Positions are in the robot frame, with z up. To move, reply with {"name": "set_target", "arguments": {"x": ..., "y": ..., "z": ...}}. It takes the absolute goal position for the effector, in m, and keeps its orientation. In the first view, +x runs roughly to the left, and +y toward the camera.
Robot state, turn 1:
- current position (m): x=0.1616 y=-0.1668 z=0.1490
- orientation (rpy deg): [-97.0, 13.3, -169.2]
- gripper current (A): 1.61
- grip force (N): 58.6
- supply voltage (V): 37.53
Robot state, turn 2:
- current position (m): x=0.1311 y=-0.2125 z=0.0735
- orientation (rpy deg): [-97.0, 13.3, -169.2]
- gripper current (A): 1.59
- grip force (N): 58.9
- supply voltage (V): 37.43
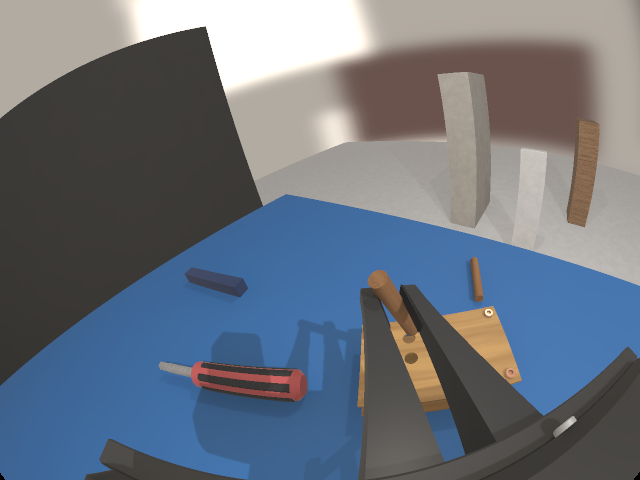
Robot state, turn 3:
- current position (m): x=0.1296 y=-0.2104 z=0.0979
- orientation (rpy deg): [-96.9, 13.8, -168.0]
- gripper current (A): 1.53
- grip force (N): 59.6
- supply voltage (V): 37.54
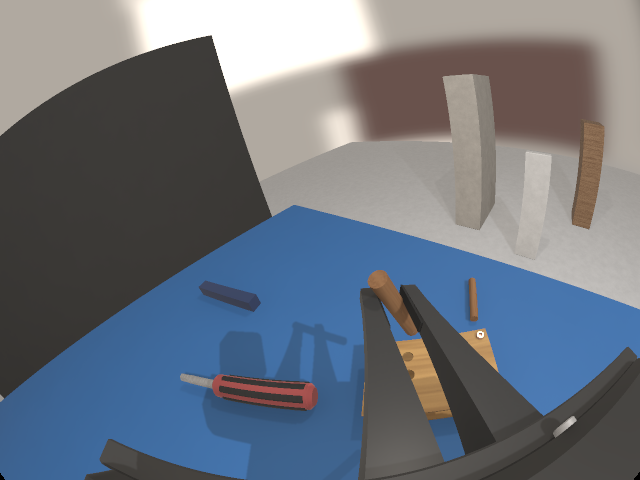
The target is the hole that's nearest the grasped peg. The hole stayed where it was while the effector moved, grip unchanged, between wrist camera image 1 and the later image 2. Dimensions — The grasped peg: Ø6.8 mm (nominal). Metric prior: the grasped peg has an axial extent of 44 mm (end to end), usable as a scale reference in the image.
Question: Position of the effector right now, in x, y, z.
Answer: x=0.1296 y=-0.2104 z=0.0979

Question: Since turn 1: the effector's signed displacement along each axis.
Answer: x=-0.0320 y=-0.0436 z=-0.0511

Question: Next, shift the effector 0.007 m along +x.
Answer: {"name": "set_target", "arguments": {"x": 0.1366, "y": -0.2104, "z": 0.0979}}
